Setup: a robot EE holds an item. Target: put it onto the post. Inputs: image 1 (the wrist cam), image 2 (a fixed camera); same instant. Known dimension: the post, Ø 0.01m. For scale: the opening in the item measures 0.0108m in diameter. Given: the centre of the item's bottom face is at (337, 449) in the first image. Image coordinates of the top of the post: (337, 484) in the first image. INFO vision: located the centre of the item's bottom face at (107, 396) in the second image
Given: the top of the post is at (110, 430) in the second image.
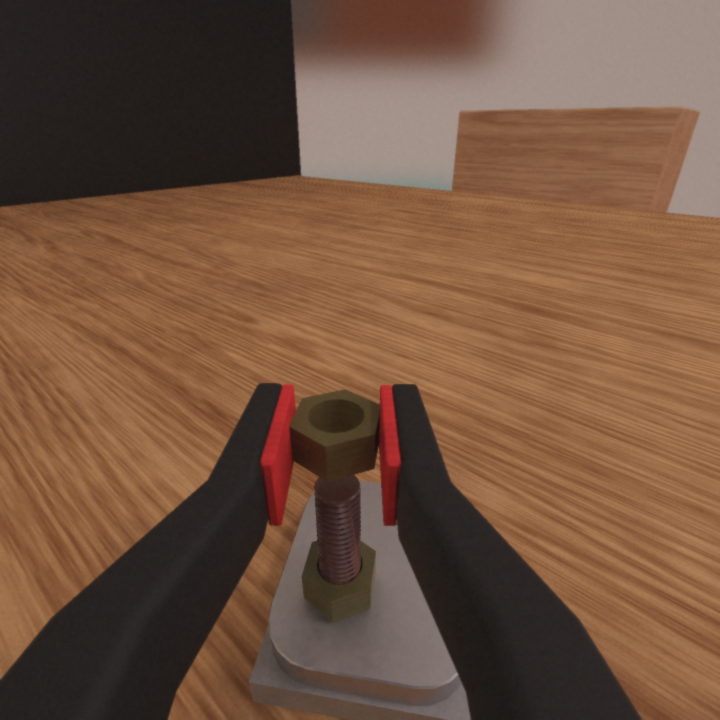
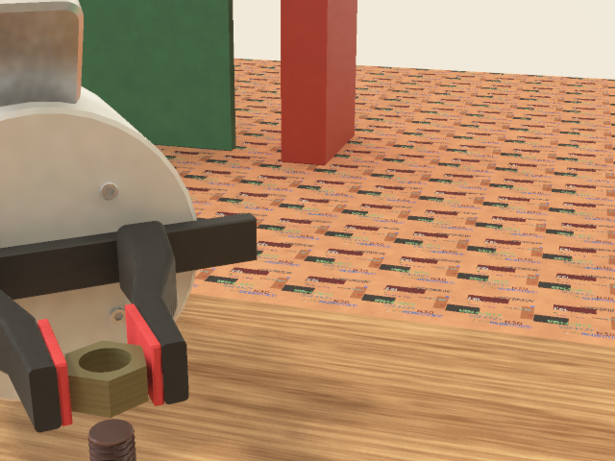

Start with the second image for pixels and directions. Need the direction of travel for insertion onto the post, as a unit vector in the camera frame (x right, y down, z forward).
[-0.01, 0.94, 0.34]
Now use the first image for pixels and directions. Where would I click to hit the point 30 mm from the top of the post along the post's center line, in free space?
(333, 357)
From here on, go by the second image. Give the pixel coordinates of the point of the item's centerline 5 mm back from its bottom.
(106, 374)
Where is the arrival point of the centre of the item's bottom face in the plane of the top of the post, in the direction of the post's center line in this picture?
(110, 432)
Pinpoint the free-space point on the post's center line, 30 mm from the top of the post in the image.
(101, 302)
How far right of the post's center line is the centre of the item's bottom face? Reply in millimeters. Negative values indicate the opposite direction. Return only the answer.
-0.1
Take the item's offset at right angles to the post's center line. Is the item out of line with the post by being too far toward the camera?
Yes
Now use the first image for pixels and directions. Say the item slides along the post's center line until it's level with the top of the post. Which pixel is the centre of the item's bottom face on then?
(338, 482)
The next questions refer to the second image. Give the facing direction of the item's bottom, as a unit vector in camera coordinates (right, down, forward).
[-0.01, 0.94, 0.34]
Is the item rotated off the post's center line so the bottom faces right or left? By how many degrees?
0.3° left
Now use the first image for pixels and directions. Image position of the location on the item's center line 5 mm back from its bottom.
(336, 429)
